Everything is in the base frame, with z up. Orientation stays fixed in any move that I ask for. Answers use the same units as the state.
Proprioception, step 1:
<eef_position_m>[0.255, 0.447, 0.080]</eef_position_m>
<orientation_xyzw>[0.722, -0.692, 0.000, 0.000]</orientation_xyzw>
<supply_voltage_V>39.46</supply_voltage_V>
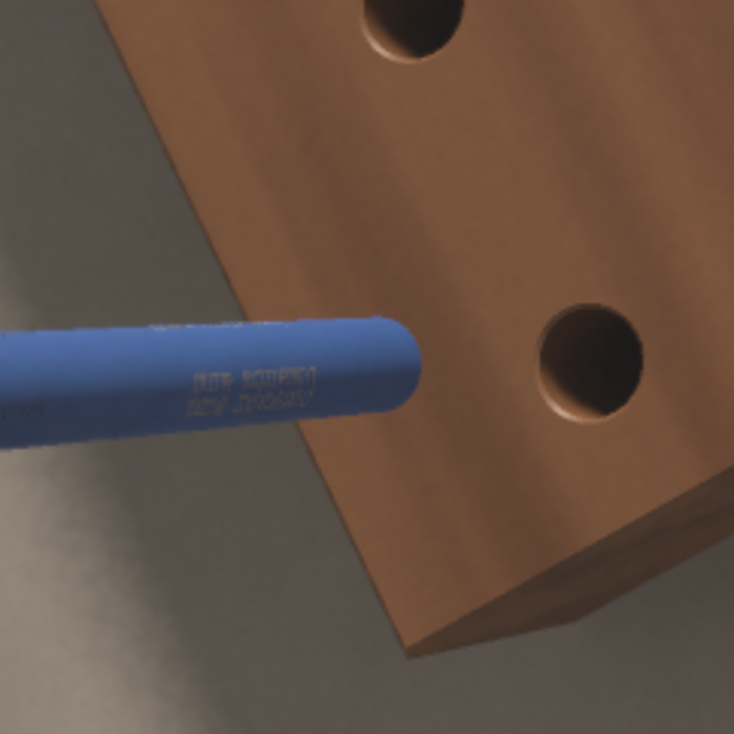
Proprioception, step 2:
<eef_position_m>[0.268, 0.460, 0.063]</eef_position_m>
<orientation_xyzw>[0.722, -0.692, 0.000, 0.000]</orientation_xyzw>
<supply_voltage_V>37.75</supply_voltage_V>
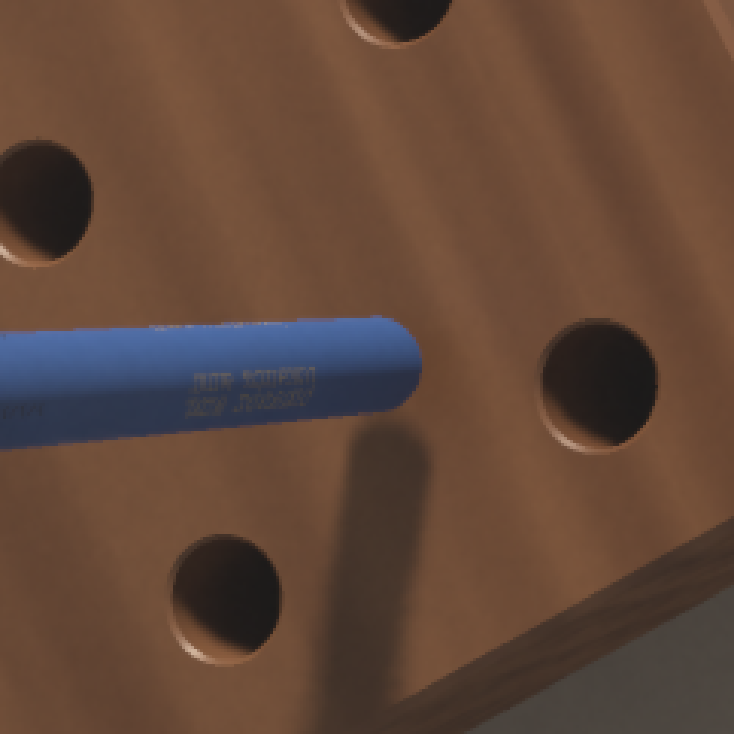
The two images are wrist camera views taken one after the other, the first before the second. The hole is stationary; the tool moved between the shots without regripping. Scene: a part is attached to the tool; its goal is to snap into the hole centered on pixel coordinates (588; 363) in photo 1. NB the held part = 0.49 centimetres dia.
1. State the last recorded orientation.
[0.722, -0.692, 0.000, 0.000]
